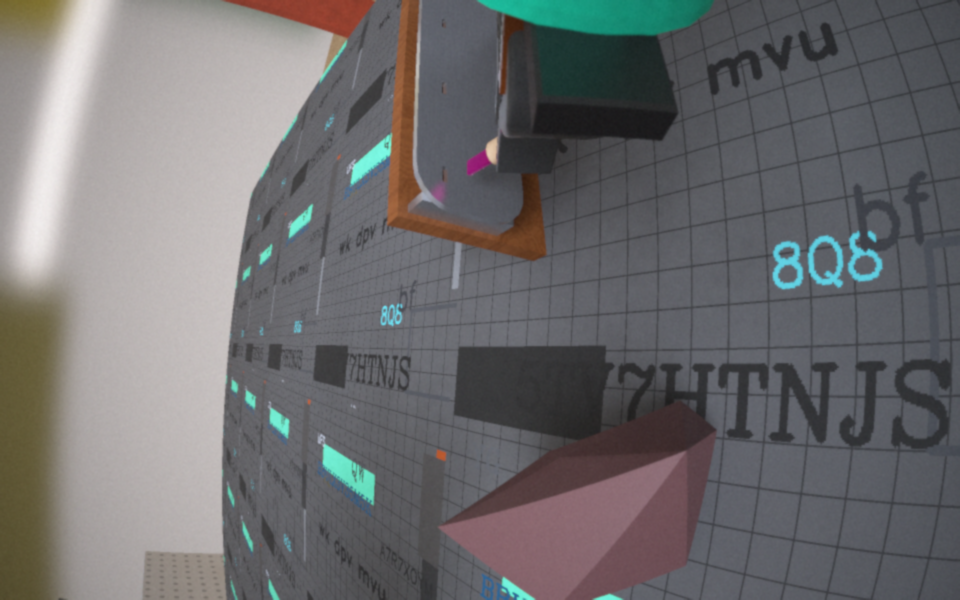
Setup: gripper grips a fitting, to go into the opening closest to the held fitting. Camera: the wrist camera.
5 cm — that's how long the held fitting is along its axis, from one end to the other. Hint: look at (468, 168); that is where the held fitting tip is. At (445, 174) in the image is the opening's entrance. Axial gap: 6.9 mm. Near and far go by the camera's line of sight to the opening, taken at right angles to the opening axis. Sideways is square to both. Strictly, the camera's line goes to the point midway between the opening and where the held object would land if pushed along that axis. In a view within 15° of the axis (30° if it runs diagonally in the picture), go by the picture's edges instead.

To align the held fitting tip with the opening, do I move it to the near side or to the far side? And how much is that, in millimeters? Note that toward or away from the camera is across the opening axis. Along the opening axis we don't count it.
2.4 mm to the near side

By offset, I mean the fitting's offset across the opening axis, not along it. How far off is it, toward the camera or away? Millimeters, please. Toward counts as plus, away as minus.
-2.4 mm

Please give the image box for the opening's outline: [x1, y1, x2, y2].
[442, 165, 447, 182]

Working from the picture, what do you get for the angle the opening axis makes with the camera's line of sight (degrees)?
45

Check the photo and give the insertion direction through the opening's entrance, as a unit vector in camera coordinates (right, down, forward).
[-0.58, 0.26, 0.77]

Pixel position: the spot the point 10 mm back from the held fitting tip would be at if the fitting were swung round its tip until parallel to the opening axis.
(488, 152)

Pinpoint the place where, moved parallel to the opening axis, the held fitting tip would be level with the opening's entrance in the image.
(456, 178)
